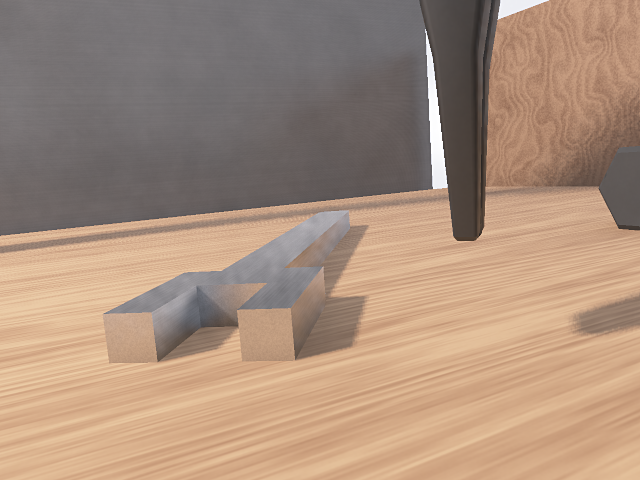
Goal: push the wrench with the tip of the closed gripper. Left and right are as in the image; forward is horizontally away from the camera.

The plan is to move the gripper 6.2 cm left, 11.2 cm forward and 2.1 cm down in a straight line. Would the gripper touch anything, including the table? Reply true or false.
true
